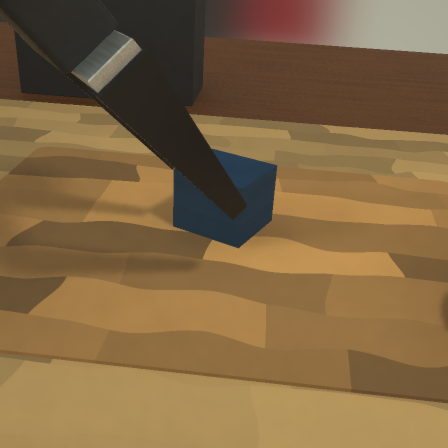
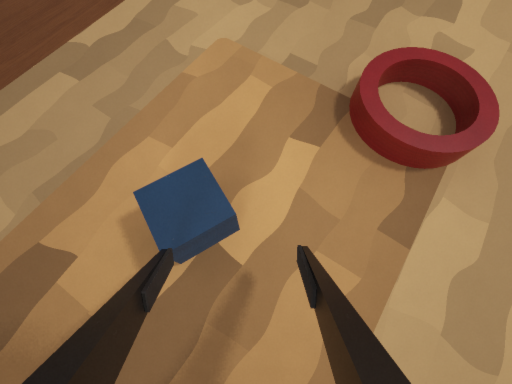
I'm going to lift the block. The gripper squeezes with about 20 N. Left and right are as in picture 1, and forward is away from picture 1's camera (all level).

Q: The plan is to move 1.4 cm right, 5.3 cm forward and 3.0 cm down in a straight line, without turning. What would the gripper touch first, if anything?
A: The block
